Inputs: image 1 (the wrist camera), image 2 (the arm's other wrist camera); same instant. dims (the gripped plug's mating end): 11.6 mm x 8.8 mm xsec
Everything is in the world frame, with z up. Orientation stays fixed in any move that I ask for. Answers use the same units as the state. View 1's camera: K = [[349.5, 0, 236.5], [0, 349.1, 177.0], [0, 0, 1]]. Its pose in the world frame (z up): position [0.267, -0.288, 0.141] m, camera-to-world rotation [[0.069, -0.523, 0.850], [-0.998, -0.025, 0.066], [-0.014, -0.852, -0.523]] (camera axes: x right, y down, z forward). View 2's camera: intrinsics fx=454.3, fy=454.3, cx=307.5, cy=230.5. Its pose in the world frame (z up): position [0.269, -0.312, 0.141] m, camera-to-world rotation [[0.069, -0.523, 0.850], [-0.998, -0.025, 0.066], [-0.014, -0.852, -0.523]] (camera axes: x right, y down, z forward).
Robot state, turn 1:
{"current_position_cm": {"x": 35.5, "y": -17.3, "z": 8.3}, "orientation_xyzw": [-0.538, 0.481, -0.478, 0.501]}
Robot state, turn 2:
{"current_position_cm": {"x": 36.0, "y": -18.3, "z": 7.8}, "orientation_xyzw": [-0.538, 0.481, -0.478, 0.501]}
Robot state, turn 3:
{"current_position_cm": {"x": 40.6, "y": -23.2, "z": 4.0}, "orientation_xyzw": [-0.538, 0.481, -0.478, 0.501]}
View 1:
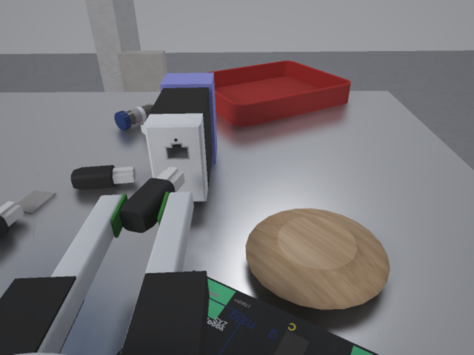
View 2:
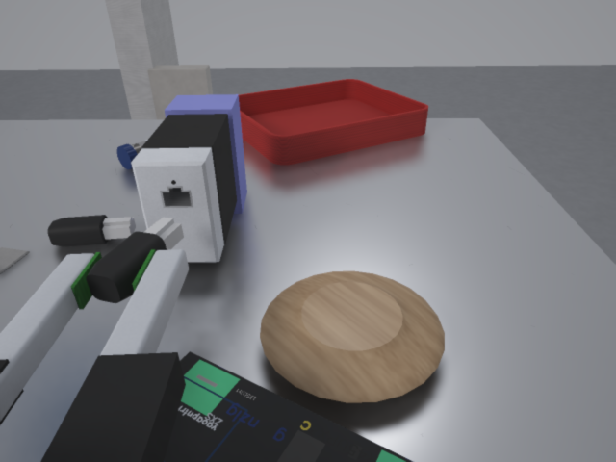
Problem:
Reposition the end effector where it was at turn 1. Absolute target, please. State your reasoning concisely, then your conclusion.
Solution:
Now at {"x": 40.6, "y": -23.2, "z": 4.0}
Move by {"x": -5.1, "y": 5.9, "z": 4.3}
x: 40.6 - 5.1 = 35.5
y: -23.2 + 5.9 = -17.3
z: 4.0 + 4.3 = 8.3
Answer: {"x": 35.5, "y": -17.3, "z": 8.3}
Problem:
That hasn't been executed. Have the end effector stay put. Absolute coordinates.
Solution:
{"x": 40.6, "y": -23.2, "z": 4.0}
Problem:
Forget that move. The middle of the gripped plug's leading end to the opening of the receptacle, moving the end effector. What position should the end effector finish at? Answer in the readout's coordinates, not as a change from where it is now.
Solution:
{"x": 42.1, "y": -23.1, "z": 4.6}
